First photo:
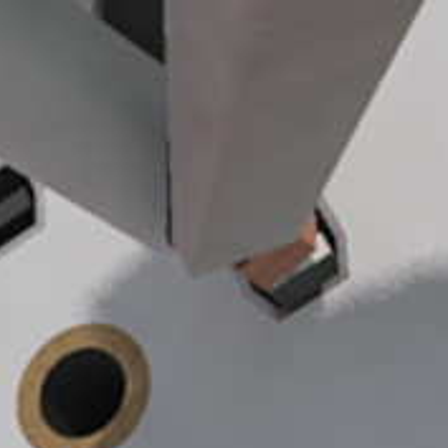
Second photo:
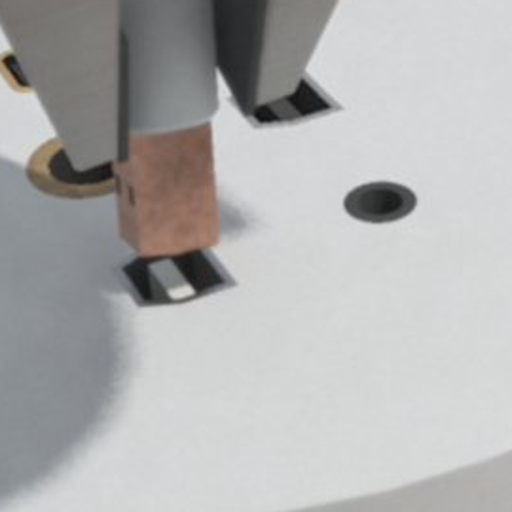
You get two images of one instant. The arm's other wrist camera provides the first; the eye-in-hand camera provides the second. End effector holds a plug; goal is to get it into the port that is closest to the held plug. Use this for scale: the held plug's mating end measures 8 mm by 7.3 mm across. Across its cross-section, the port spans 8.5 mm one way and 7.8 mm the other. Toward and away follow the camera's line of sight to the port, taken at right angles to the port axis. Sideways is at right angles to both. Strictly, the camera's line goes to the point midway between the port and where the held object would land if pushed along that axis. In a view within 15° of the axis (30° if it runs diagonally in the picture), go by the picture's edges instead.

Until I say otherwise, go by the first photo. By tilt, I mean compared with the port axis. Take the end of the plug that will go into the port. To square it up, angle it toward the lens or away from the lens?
Away from the lens
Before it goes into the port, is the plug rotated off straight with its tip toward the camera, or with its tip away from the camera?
It's rotated with its tip toward the camera.
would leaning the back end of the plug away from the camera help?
no
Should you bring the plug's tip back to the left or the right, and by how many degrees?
The left, 11.6°
